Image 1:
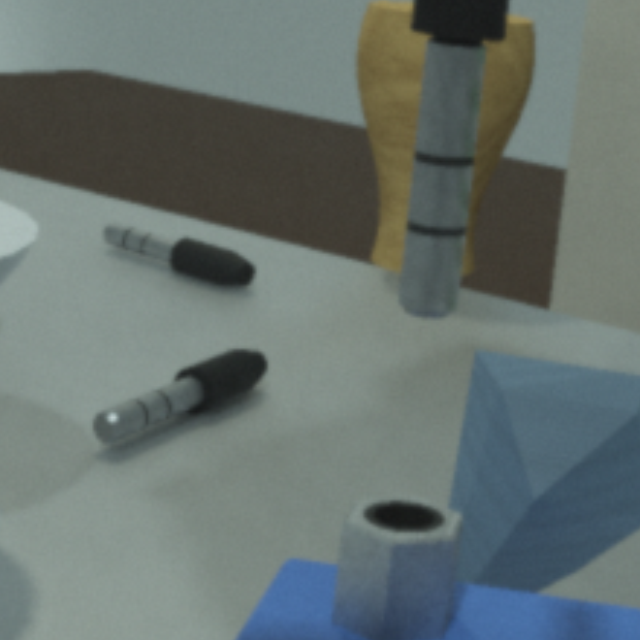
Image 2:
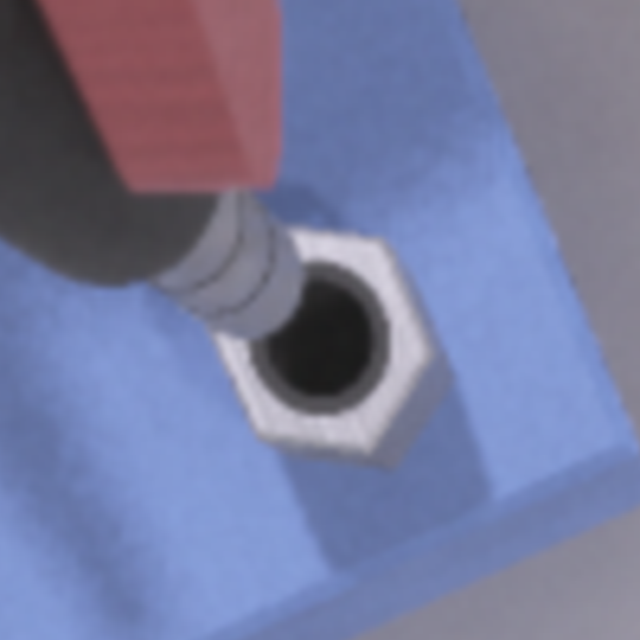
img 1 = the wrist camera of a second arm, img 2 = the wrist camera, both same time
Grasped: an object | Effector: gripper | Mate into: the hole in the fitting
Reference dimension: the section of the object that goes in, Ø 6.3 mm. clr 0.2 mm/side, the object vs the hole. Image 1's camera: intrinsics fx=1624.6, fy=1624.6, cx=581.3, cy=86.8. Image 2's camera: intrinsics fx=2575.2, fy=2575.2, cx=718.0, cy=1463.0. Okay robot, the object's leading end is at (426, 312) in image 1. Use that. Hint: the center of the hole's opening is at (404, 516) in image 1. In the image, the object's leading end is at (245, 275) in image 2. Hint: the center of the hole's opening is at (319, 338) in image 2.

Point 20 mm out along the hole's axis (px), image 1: (424, 337)
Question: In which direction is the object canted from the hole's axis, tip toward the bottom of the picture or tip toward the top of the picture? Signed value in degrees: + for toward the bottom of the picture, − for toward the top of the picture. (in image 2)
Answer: 0
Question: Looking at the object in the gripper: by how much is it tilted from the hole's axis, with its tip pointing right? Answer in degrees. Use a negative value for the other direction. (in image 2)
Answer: 0
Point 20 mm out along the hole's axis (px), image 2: (255, 286)
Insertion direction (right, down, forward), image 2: [0.02, -0.28, 0.96]
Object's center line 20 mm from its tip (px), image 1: (447, 128)
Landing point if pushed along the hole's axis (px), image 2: (319, 337)
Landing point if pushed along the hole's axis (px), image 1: (403, 517)
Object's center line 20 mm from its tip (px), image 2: (158, 201)
